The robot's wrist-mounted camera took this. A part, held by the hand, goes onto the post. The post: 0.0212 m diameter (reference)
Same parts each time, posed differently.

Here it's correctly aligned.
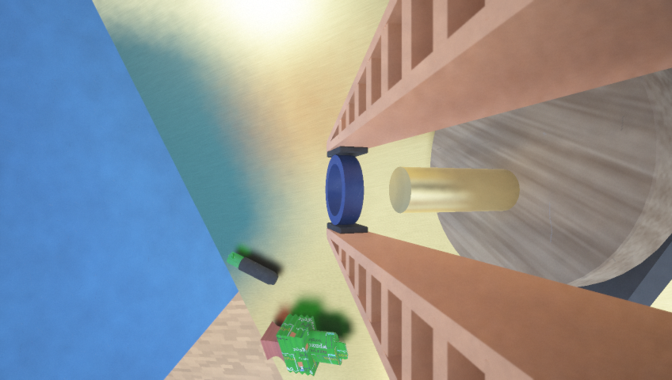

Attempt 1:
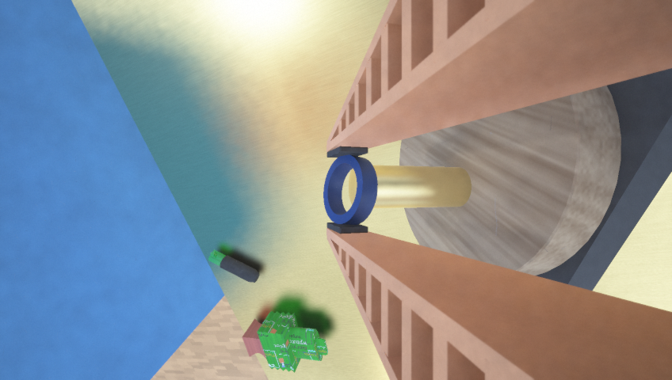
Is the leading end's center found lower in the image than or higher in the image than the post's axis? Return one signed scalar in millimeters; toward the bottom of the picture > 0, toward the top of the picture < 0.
+2.0
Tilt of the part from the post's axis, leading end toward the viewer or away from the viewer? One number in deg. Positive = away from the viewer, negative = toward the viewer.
+15.1
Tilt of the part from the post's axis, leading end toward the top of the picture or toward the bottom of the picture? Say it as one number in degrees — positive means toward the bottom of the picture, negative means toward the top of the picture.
+6.6
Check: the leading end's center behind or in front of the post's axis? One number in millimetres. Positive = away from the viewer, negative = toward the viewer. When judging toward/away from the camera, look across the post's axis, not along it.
-11.5
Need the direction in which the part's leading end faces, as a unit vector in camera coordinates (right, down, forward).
[0.84, 0.11, 0.53]
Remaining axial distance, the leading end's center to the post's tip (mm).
4.3 mm

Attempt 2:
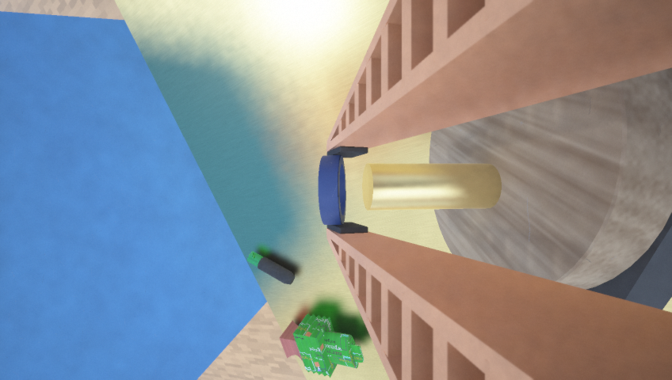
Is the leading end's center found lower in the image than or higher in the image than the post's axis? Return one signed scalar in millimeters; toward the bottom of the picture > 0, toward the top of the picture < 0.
+1.3
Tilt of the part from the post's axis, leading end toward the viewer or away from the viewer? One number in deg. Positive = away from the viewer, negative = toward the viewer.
-15.2
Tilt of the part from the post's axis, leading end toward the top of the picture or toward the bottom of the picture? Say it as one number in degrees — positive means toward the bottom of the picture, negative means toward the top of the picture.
-0.8
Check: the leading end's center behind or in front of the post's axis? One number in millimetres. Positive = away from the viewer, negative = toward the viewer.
-4.6
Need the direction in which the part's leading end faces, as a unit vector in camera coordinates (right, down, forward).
[0.99, -0.02, -0.13]
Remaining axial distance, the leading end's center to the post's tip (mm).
12.0 mm

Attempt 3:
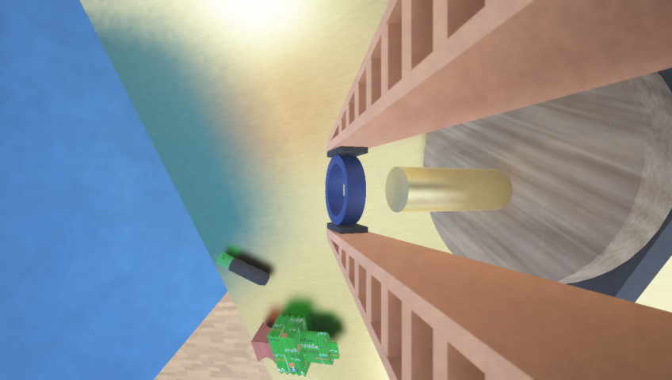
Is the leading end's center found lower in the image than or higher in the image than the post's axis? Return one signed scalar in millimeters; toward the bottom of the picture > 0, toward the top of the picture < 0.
+0.2
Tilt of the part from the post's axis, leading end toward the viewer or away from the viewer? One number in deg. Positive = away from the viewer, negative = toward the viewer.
0.0
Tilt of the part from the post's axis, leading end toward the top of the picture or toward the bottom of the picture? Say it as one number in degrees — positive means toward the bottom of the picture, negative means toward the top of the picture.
0.0
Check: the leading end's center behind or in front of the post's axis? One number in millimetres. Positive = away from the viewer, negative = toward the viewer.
-0.3
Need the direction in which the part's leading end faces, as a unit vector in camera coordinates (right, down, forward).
[0.95, 0.00, 0.32]
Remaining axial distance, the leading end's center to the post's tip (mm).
21.8 mm

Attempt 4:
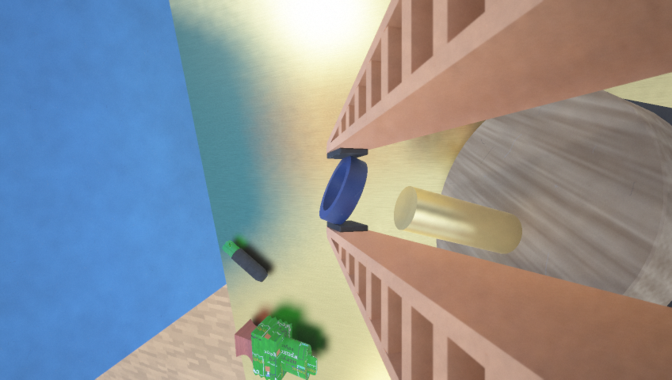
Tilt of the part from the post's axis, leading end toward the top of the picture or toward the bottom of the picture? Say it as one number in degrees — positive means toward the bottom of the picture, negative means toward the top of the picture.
+9.0
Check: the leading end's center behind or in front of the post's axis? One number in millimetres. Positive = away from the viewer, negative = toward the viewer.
-3.5
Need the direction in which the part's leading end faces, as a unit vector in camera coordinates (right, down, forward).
[0.89, 0.39, 0.23]
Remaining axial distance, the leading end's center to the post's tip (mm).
28.5 mm
